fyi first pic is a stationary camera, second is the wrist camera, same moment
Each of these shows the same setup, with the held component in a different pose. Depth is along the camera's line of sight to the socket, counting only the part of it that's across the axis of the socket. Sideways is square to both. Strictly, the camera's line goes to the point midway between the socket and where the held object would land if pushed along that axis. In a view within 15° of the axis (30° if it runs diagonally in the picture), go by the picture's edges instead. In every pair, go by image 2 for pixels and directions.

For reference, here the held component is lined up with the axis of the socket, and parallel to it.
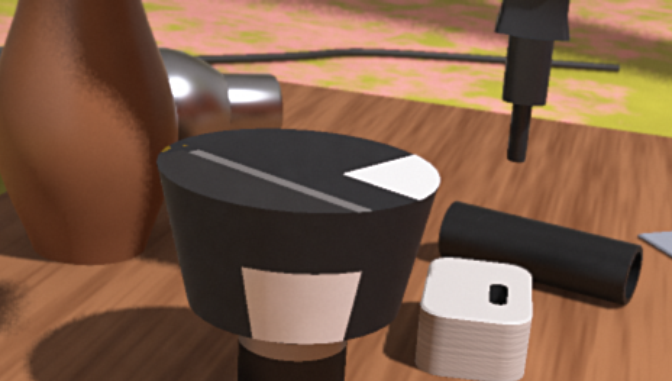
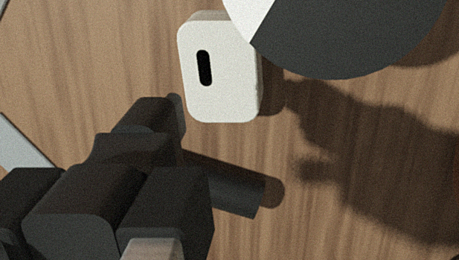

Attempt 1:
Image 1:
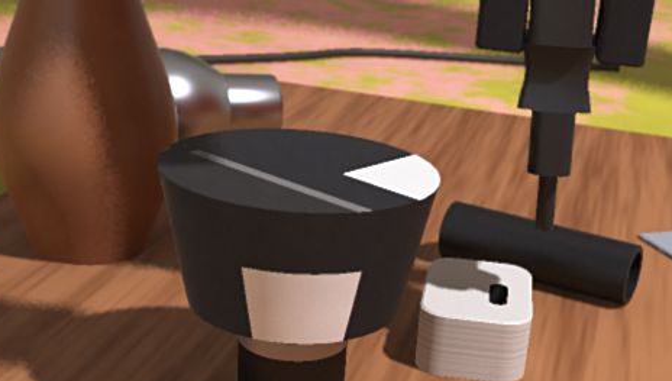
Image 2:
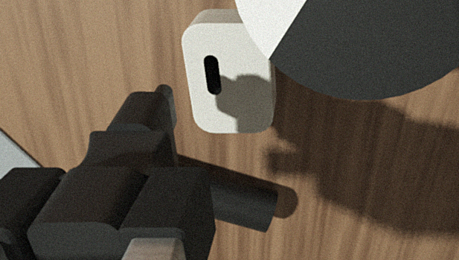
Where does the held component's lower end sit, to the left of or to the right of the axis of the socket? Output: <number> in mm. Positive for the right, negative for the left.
-7
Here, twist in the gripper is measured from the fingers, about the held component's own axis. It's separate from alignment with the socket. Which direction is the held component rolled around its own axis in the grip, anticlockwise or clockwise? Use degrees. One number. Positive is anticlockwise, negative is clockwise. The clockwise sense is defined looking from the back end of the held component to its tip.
-2.0
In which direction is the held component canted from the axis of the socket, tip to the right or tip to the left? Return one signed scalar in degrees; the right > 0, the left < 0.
-3.2
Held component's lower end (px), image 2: [167, 105]
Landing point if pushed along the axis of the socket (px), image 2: [185, 75]
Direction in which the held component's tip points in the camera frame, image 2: [-0.06, -0.53, 0.85]

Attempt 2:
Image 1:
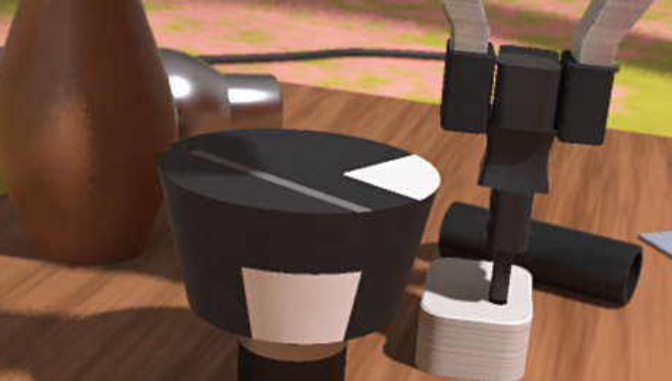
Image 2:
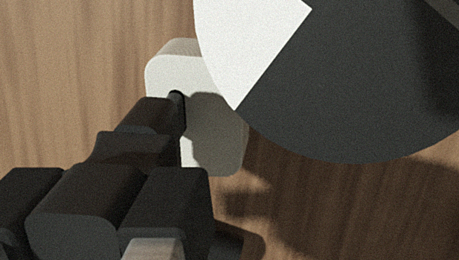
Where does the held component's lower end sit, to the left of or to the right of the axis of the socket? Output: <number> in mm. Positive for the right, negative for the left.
0
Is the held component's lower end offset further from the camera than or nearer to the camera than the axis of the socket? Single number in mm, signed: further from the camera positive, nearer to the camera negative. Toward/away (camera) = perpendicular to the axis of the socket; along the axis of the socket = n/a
0
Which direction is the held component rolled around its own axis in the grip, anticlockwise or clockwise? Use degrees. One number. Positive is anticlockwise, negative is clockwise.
-4.6
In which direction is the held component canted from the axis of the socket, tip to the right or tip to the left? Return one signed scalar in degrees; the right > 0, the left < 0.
+0.1
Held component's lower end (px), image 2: [176, 113]
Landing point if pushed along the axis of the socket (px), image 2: [177, 112]
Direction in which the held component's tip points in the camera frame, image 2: [-0.01, -0.47, 0.88]

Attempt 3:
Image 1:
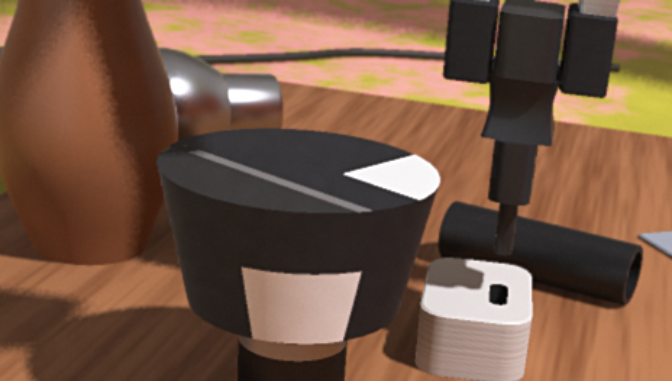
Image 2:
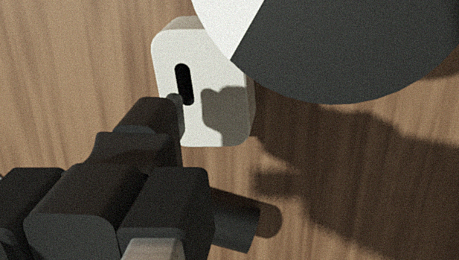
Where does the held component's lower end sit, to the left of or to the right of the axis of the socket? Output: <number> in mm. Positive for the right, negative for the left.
0
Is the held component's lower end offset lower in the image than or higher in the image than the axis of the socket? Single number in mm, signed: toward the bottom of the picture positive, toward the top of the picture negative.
+4
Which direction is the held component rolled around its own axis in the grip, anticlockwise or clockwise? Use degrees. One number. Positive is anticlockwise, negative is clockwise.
-2.6
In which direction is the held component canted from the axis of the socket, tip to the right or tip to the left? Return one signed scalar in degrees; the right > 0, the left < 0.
0.0
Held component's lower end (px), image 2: [176, 113]
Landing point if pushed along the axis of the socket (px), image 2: [186, 97]
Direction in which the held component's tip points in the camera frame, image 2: [-0.01, -0.47, 0.88]

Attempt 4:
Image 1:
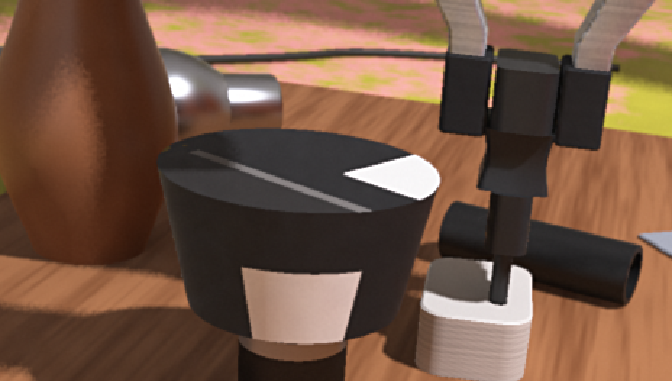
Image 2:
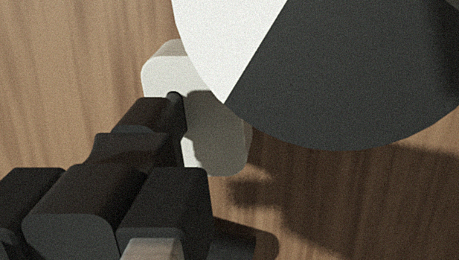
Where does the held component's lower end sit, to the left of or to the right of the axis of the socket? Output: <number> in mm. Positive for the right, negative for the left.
0
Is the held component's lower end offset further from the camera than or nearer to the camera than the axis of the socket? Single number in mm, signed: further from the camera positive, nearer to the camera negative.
0
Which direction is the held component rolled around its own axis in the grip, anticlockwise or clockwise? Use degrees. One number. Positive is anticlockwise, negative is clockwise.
0.0
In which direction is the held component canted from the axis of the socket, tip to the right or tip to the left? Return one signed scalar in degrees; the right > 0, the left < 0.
0.0
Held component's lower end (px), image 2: [176, 113]
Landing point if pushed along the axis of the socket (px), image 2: [176, 113]
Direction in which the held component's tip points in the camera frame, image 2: [-0.01, -0.47, 0.88]

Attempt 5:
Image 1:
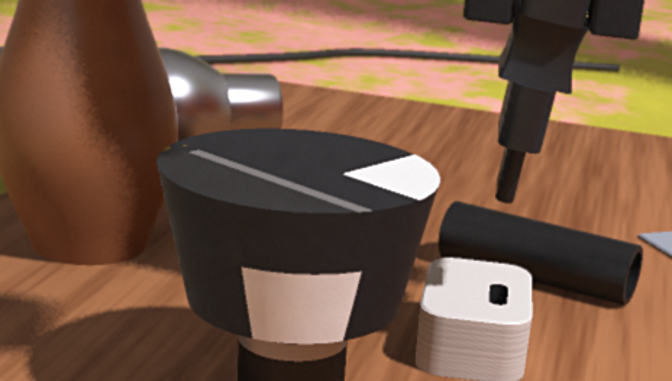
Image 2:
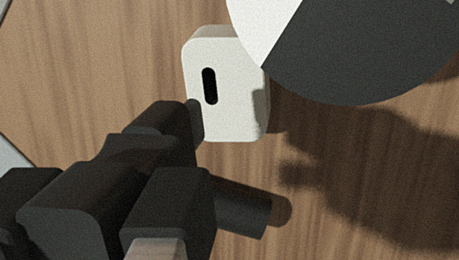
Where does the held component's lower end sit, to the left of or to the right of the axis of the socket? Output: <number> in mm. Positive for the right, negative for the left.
+1
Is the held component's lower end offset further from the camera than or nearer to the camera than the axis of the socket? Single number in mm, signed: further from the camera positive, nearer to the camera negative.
-2
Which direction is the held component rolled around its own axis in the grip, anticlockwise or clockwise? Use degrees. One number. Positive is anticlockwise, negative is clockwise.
+0.9
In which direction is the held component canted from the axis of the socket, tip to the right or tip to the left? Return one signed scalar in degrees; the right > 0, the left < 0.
+7.0
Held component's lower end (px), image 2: [196, 119]
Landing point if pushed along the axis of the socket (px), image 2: [214, 83]
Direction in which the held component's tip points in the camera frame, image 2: [0.11, -0.43, 0.90]
